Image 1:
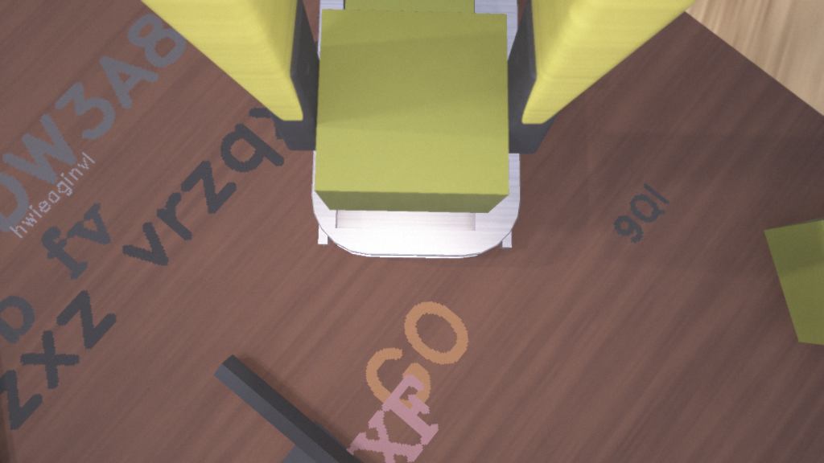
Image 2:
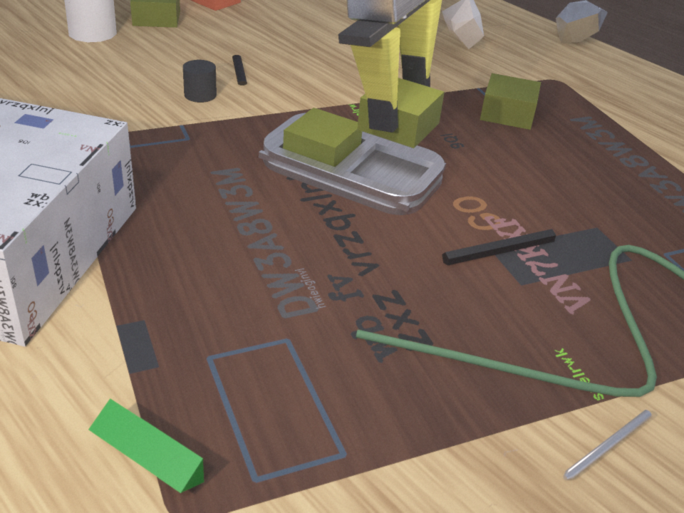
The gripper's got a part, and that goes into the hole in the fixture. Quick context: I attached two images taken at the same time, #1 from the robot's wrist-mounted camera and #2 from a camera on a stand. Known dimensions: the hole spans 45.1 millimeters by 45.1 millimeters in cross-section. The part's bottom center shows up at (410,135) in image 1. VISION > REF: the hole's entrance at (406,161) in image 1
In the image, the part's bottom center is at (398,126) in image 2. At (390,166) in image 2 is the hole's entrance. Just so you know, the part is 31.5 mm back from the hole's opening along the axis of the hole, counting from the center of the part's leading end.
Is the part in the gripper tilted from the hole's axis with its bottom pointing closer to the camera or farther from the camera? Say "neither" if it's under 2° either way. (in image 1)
neither

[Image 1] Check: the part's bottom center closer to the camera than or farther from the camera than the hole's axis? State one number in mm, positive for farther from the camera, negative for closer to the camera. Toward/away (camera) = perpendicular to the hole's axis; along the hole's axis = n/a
-2.0

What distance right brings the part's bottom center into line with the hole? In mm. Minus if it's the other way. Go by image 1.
-0.3
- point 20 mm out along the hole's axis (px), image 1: (408,141)
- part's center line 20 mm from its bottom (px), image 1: (412,104)
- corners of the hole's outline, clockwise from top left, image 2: (345,170), (375,143), (434,162), (406,192)
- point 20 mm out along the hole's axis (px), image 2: (393,141)
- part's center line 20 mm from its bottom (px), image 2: (402,98)
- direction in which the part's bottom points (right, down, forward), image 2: [-0.07, 0.78, 0.62]
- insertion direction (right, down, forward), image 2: [-0.07, 0.78, 0.62]
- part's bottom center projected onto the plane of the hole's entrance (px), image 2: (393,167)
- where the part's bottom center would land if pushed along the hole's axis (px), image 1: (407,167)
